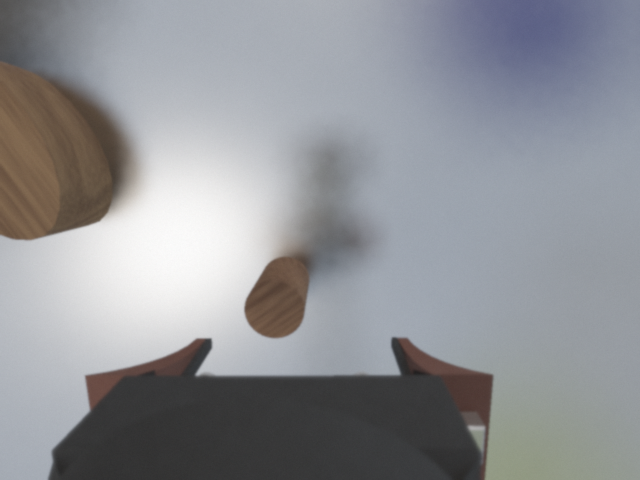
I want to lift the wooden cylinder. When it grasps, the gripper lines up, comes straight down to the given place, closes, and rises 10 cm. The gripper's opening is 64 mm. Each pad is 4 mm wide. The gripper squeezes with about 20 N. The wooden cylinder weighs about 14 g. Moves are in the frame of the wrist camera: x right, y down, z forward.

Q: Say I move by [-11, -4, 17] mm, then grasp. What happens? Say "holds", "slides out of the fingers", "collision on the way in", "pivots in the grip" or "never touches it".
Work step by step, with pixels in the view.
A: Open fingertips: [196, 320] and [354, 319]
Their height above the table: 53 mm
Way in: clear.
Between the pads: nothing. They close 10 mm short of it.
Answer: never touches it

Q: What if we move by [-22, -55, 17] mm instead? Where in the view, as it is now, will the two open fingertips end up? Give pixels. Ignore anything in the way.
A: [170, 195] and [328, 193]

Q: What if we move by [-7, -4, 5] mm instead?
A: [198, 327] and [370, 327]
